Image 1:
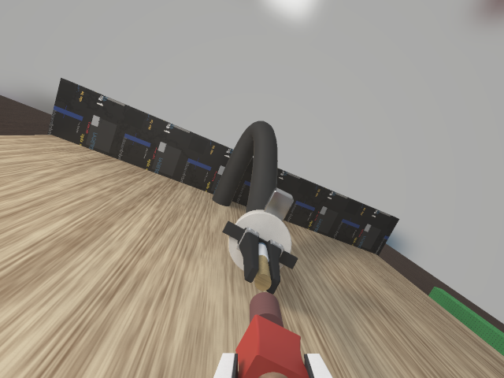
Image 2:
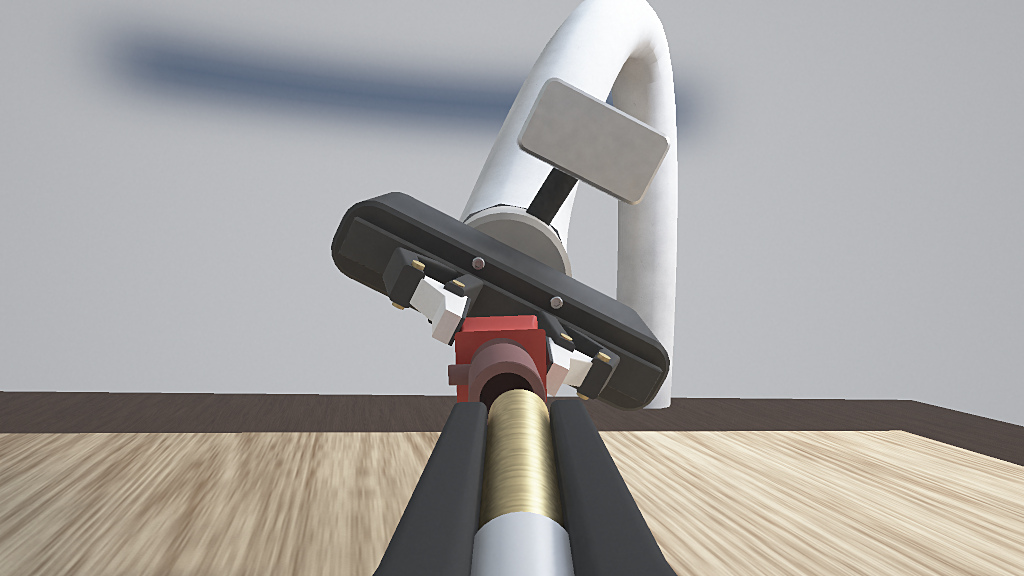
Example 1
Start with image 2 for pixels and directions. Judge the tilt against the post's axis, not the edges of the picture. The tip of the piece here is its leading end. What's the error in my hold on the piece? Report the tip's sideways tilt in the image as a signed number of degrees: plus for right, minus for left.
4°

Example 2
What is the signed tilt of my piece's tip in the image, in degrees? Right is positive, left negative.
4°

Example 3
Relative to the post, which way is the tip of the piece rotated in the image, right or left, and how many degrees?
Right, 4 degrees

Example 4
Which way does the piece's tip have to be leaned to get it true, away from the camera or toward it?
Away

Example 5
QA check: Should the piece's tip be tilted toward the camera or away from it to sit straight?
The tip should be tilted 4° away from the camera.

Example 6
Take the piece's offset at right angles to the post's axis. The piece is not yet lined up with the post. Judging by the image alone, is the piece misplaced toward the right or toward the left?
Toward the left

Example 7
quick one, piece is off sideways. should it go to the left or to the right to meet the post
to the right

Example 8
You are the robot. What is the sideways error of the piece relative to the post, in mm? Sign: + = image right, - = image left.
-2.5 mm

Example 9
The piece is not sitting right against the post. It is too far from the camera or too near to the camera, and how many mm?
Too far from the camera, by 4.8 mm.
